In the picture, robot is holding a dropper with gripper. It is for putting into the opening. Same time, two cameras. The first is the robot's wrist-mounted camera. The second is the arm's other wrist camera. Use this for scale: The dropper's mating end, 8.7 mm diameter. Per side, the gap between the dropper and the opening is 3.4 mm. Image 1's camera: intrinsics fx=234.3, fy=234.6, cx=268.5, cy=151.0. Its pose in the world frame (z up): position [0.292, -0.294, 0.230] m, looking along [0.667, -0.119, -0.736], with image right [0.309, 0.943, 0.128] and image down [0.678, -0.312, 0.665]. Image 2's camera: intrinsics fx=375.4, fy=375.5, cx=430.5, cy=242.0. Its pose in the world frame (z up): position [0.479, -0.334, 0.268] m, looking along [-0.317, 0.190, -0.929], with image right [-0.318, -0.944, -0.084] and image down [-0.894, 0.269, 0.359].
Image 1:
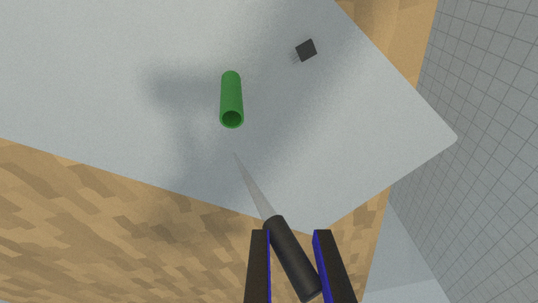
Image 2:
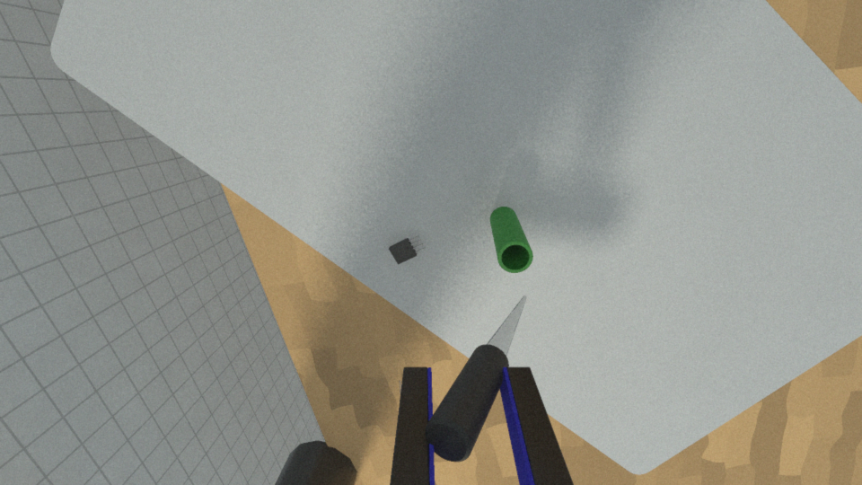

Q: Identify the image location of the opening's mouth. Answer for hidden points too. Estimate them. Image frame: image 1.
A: (231, 118)
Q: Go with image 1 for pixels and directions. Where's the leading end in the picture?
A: (233, 152)
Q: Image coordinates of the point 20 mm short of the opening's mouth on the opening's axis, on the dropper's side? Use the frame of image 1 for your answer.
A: (232, 134)
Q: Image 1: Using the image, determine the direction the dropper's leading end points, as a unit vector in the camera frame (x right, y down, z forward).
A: [-0.46, -0.65, 0.60]
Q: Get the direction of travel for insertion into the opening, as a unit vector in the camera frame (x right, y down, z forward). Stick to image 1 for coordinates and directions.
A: [-0.13, -0.67, 0.74]
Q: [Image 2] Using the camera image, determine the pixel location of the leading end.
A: (524, 297)
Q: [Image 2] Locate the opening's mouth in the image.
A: (515, 257)
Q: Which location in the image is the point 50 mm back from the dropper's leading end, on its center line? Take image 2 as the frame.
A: (494, 353)
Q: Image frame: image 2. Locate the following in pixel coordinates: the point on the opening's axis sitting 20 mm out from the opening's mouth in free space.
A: (520, 273)
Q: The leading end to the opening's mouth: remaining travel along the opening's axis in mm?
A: 42.4 mm
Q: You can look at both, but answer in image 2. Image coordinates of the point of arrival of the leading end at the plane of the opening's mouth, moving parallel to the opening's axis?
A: (513, 260)
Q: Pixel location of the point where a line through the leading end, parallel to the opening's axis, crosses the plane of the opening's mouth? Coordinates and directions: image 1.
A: (232, 117)
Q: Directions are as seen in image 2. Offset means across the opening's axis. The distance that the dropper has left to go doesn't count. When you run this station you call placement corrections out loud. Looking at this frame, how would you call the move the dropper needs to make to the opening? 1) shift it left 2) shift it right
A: 2
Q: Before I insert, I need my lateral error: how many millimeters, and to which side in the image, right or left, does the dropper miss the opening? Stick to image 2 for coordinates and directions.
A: 1.2 mm, left
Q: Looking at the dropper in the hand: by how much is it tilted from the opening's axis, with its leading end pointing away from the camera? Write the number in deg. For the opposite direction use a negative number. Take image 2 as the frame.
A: +11.5
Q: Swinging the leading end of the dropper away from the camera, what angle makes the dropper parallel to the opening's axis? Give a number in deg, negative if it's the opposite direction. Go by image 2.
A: -11.5
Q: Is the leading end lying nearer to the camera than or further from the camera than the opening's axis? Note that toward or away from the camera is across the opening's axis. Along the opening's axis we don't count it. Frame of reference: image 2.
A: Further
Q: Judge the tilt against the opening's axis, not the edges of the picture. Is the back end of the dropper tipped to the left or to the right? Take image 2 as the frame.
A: left
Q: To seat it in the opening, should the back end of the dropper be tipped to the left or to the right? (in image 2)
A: right
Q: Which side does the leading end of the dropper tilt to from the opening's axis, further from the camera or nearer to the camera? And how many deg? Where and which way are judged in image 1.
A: Nearer, 3.1°
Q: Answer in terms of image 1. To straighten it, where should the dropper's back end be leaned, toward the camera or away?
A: It should be leaned toward the camera.
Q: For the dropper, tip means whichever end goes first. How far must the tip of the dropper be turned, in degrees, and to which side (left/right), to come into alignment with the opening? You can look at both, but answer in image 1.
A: 20.5 degrees, right
